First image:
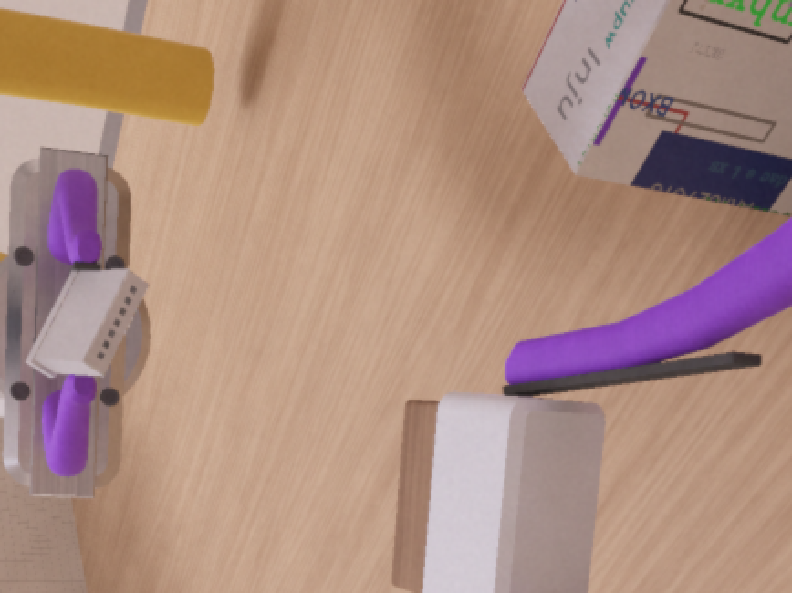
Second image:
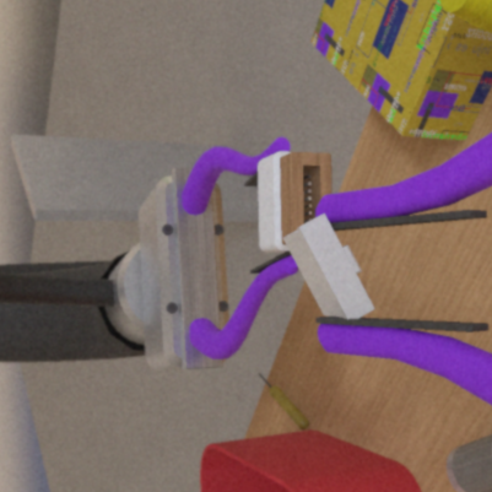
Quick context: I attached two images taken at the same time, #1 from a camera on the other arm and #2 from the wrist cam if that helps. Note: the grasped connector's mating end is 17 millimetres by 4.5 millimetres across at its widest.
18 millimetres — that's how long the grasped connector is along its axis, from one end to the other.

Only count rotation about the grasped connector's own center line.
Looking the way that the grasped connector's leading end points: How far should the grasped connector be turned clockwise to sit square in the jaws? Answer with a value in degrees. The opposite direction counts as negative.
27.2
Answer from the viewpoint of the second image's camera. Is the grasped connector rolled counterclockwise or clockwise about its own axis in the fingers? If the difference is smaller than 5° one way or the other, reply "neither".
counterclockwise
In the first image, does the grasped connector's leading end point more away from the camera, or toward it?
toward
